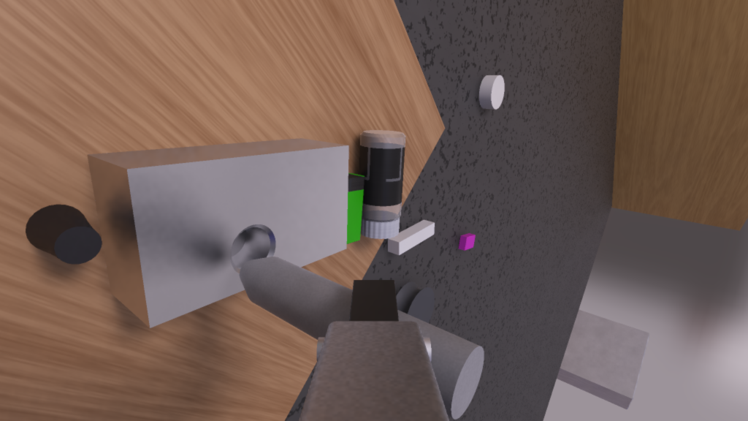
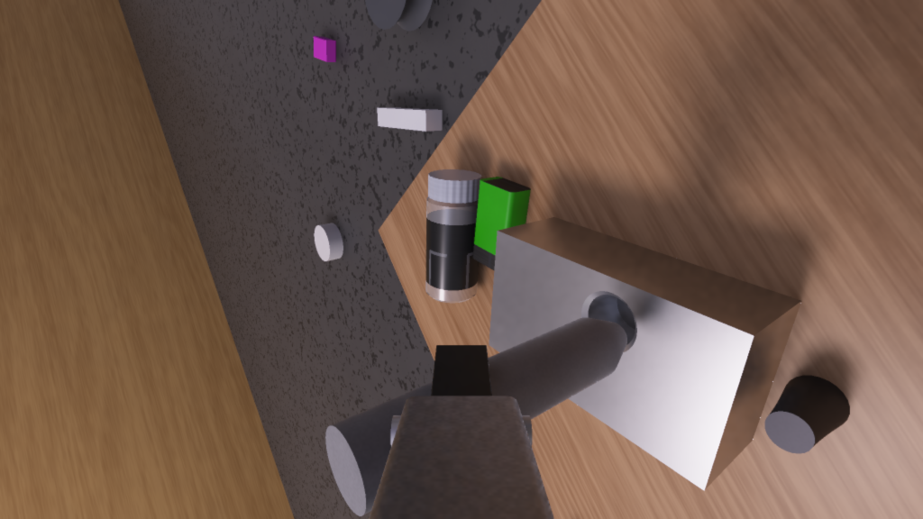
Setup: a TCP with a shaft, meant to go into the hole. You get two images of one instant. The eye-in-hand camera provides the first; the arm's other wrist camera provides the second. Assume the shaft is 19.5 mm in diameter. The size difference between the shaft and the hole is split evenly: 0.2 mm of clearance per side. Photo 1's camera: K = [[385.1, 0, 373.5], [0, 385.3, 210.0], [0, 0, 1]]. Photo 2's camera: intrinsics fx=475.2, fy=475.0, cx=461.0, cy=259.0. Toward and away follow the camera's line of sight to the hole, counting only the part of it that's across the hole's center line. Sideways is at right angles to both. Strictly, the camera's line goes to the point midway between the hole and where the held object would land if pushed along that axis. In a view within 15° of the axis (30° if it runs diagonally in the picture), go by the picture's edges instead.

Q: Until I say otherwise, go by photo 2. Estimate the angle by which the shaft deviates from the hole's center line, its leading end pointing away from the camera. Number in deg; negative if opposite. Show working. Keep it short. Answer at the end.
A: If it were straight, the shaft would be seen about 41° from end-on
It's seen about 41° from end-on
Its rear end leans 41 - 41 = 0°
Answer: 0
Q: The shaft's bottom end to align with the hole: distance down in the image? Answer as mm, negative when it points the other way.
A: -5.1
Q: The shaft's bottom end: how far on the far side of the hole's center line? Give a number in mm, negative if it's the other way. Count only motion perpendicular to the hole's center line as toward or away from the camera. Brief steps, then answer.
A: Photo 2: leading end at (614, 336), hole at (607, 322)
Photo 1: leading end at (250, 271), hole at (254, 250)
Let g be the gap along the axis, d the offset away from photo 2's camera, and s the offset downward in photo 2
s ≈ 5.1 mm
In photo 2 it looks 0.3 mm out along the axis: 0.65 g + 0.76 d - 0.02 s = 0.3
In photo 1 it looks 8.5 mm across the axis (down is positive): -0.99 d - 0.11 s = 8.5
Solving: g = 11.3 mm, d = -9.2 mm
Answer: -9.2
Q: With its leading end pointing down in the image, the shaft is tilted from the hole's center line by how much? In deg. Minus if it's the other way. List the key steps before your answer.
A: Leading end at (614, 336)
50 mm back along its center line: (503, 391)
If it were straight, that would be at (504, 393)
The difference has a component of 2.2 px up in the image
At about 3.86 px/mm, that's 2.2 / 3.86 = 0.6 mm
Its rear end leans asin(0.6 / 50) = 1° that way, so its leading end points down in the image
Answer: +1
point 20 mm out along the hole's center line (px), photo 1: (283, 263)
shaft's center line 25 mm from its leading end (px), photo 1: (290, 292)
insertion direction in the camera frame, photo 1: [-0.78, -0.21, 0.59]
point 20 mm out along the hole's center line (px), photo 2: (572, 339)
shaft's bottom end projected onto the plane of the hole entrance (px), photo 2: (633, 326)
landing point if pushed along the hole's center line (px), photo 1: (234, 263)
